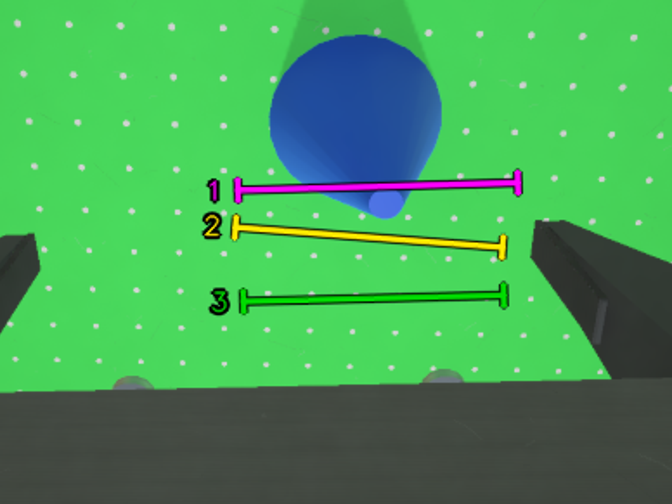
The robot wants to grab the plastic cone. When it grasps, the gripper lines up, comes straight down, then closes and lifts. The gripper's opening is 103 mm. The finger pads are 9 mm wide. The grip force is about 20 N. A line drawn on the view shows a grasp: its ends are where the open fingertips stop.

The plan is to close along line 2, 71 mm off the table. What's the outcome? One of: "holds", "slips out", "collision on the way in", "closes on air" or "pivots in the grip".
closes on air
